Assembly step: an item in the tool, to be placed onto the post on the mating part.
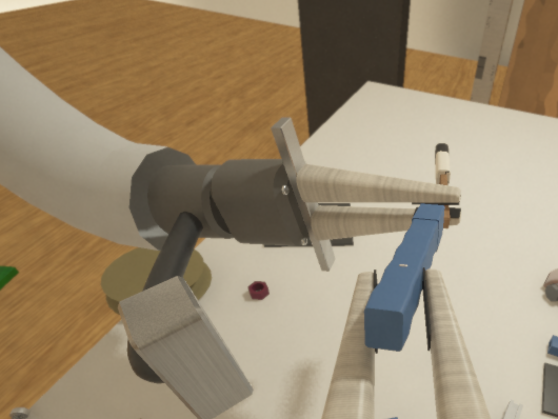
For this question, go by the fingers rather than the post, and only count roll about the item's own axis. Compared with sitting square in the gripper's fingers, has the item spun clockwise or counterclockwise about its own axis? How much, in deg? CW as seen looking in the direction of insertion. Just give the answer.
Clockwise, 3°
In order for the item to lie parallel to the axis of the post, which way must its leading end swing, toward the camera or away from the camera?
Toward
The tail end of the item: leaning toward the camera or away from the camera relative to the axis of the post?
Toward
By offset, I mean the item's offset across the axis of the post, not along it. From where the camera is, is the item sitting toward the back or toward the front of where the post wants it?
front
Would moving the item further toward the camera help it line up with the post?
No
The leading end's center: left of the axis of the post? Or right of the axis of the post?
Left
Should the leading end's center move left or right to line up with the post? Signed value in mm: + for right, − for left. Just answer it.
+7
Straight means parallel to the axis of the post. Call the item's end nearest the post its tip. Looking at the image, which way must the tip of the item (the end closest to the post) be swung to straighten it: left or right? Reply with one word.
left
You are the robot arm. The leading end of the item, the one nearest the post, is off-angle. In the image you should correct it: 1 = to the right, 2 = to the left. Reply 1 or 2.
2
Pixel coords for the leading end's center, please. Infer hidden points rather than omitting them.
(431, 219)
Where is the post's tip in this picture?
(445, 224)
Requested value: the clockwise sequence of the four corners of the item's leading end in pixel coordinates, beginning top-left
(420, 203), (444, 205), (442, 235), (418, 232)
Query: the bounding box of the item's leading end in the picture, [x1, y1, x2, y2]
[418, 203, 444, 235]
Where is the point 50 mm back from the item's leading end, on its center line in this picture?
(413, 262)
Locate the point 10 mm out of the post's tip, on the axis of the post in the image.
(446, 236)
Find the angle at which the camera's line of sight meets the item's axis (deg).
19°
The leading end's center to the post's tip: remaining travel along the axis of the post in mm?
14 mm
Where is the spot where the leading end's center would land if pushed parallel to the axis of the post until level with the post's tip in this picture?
(431, 202)
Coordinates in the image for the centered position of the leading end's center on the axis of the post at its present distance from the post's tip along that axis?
(446, 241)
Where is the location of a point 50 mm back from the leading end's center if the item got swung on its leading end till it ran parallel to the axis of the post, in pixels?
(432, 297)
